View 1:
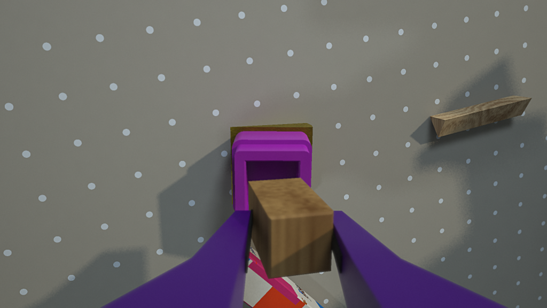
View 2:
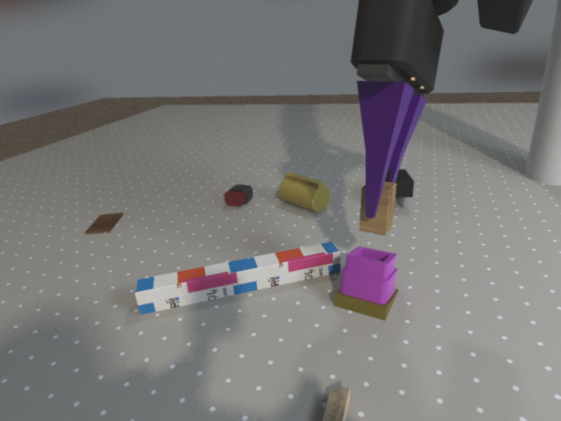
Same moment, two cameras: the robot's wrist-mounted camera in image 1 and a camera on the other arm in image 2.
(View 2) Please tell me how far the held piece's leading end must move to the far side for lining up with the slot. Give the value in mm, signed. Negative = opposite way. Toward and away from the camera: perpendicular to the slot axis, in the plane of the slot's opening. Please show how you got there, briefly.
View 2: tip at [375, 228], slot at [372, 254]
View 1: tip at [274, 204], slot at [272, 187]
Let g be the gap along the axis, d the offset away from view 2's camera, and s the offset to the right in view 2
s ≈ 0.4 mm
In view 2 it looks 19.0 mm out along the axis: 0.96 g + 0.28 d = 19.0
In view 1 it looks 0.5 mm across the axis (right is positive): -0.98 d - 0.2 s = 0.5
Solving: g = 20.0 mm, d = -0.6 mm
=> +0.6
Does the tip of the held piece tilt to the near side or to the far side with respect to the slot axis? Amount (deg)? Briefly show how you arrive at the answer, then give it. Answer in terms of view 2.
If it were straight, the held piece would be seen about 78° from end-on
It's seen about 65° from end-on
Its rear end leans 78 - 65 = 13° to the near side, so its tip points to the far side
=> Far side, 13°
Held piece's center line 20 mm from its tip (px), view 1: [288, 226]
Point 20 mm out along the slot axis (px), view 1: [272, 205]
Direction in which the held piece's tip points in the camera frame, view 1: [-0.23, -0.24, 0.94]
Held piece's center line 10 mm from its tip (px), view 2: [376, 216]
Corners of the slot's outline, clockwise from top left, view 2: [353, 254], [362, 248], [390, 254], [382, 261]
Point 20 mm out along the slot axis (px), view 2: [375, 228]
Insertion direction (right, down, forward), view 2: [-0.07, 0.98, 0.19]
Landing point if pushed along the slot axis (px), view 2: [372, 254]
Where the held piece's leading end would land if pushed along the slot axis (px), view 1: [273, 185]
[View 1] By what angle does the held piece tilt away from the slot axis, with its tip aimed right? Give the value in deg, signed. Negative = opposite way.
-13
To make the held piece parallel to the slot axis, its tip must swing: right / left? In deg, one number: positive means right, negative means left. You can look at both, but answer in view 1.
+13
